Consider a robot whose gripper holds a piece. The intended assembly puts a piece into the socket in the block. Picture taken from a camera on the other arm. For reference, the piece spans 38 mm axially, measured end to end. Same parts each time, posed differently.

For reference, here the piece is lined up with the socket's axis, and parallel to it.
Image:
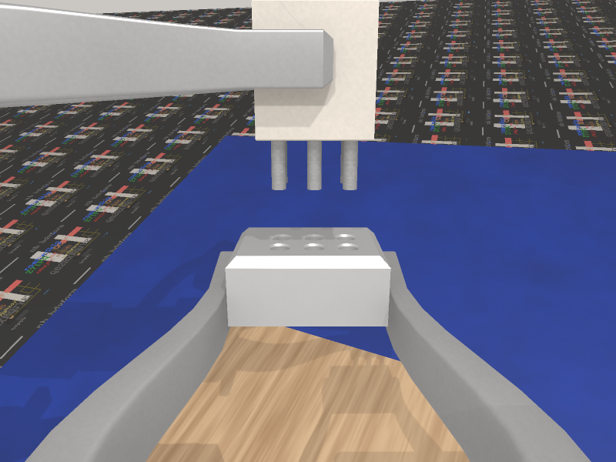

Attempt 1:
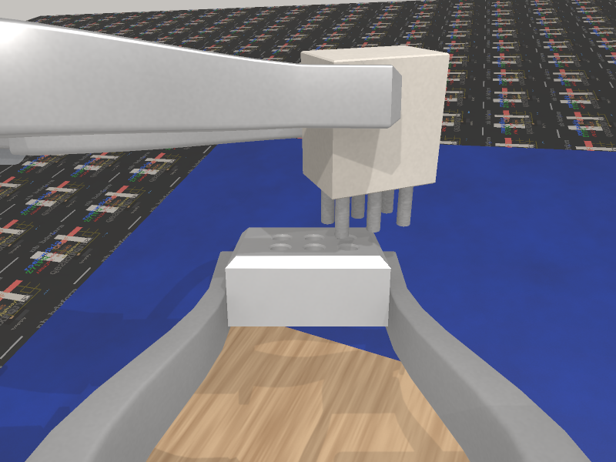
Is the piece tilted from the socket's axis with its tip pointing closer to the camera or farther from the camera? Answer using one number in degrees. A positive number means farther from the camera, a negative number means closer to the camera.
10.9
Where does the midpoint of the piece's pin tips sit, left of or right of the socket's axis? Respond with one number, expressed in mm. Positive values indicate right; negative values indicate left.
12.2
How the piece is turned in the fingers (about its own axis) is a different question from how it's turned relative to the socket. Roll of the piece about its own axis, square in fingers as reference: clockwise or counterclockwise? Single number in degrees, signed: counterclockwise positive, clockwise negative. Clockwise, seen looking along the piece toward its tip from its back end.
21.0
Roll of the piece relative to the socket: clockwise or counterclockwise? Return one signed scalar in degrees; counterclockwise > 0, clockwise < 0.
21.2
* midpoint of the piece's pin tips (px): (365, 222)
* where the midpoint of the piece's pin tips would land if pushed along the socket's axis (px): (364, 242)

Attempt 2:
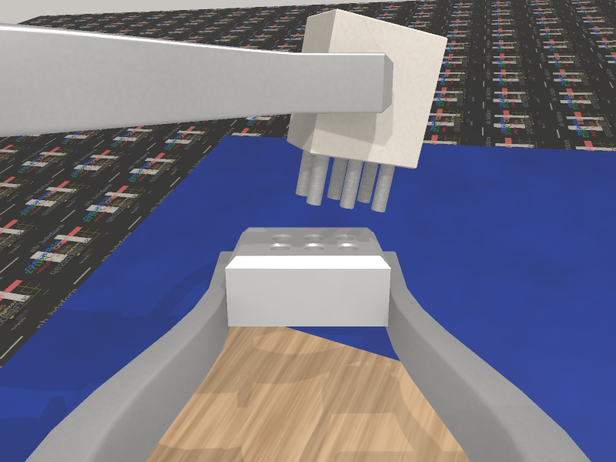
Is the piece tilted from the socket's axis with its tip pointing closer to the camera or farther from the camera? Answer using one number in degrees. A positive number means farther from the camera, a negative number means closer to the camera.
-0.5
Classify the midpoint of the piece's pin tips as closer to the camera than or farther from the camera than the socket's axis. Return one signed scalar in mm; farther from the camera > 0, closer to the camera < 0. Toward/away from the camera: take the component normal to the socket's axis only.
-1.8
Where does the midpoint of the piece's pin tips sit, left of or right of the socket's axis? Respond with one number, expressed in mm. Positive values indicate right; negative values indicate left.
6.0
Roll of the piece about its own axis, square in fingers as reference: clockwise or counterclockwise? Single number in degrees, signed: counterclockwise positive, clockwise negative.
17.6
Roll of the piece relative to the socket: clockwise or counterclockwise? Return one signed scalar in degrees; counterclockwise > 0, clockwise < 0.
18.8
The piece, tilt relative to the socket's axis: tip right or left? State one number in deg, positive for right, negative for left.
-10.3
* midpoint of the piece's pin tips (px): (339, 202)
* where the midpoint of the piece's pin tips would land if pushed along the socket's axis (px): (339, 244)

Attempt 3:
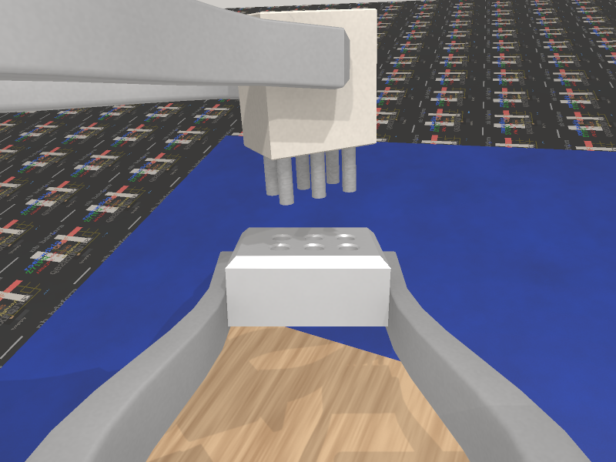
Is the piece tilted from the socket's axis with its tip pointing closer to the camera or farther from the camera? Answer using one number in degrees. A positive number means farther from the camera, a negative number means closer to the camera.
6.5
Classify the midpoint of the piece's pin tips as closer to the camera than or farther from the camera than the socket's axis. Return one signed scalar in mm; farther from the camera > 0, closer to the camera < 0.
0.0
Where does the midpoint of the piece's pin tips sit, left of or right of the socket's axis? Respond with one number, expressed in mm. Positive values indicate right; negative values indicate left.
-0.7
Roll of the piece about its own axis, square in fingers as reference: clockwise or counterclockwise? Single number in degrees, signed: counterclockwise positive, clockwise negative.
-0.7
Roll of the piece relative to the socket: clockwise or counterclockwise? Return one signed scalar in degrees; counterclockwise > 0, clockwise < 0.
25.8
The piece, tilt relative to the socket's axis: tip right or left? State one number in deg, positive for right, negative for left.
2.8
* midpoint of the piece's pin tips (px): (311, 192)
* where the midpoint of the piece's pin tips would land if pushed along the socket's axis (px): (311, 242)

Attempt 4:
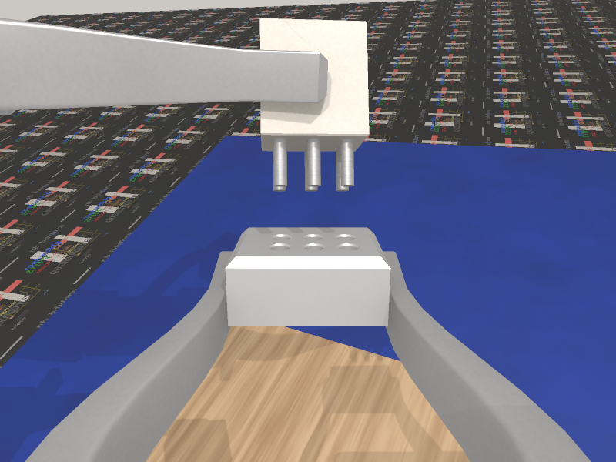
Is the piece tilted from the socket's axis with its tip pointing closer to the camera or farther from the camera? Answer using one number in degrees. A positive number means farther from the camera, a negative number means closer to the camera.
-19.2
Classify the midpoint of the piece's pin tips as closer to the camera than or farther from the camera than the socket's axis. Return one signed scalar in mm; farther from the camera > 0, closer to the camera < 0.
5.5
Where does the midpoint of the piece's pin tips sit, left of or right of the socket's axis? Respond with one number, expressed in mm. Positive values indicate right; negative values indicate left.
-0.3
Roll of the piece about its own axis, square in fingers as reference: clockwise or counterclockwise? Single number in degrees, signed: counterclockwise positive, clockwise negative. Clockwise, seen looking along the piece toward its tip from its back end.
5.0
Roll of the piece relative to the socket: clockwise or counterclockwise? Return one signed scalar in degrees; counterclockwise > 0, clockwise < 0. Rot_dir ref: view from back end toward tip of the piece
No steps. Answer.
4.9
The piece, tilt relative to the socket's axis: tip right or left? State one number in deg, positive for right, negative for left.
1.0
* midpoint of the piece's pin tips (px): (312, 188)
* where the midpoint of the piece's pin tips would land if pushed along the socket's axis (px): (312, 235)

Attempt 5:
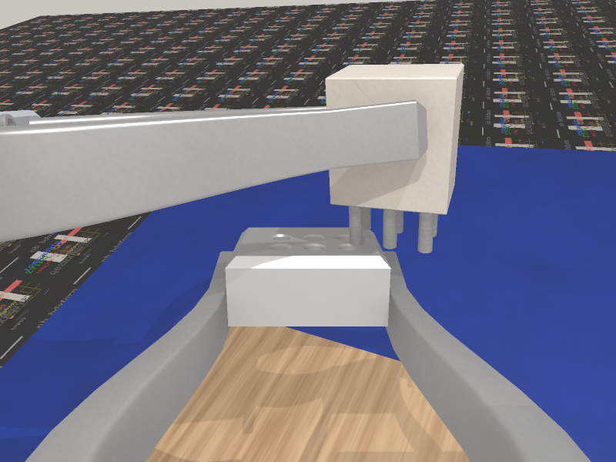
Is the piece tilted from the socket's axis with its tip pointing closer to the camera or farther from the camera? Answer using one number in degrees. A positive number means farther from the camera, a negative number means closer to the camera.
11.0
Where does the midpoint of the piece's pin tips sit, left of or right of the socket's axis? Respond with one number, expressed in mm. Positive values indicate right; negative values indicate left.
18.9
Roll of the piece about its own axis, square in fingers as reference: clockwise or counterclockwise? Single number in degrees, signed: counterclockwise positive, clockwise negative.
-21.0
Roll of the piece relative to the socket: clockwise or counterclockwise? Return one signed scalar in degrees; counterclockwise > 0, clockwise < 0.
-20.7
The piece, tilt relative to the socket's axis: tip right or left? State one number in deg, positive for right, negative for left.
2.3
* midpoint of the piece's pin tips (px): (393, 238)
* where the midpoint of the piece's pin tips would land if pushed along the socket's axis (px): (392, 243)

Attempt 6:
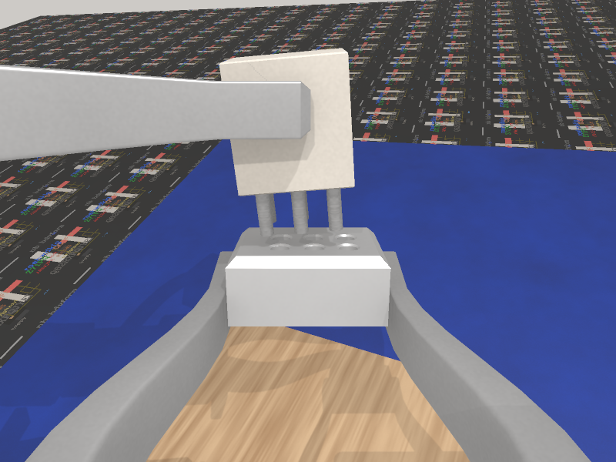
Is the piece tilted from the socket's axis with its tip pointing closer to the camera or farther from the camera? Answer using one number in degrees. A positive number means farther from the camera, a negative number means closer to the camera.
7.1
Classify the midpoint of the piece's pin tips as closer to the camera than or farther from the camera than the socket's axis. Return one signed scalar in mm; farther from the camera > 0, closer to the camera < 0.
0.1
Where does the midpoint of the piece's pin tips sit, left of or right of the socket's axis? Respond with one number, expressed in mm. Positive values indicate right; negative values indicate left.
-2.9
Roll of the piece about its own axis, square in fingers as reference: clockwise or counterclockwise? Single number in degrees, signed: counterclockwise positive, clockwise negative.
-4.9
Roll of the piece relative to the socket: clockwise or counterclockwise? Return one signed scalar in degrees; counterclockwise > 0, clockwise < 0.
-1.0
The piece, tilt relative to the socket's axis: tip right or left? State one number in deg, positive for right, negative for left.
4.8
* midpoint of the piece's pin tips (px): (302, 224)
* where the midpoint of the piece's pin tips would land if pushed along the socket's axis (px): (302, 241)

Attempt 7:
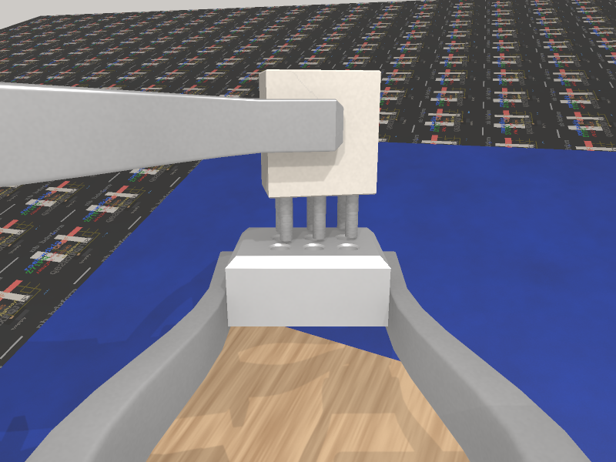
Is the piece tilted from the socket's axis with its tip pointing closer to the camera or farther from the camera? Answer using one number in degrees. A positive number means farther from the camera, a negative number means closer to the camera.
0.0
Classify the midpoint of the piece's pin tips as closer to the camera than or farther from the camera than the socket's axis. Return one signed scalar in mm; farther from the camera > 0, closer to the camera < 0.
4.6
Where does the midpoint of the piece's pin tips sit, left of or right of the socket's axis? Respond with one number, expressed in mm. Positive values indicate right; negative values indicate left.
0.5
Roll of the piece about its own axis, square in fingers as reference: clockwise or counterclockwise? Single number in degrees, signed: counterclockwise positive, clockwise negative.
0.0
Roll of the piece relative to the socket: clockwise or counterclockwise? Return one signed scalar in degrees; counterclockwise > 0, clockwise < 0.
10.5
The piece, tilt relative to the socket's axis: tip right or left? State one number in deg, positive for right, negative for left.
0.0
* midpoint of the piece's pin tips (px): (315, 233)
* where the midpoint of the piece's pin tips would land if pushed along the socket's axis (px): (315, 236)
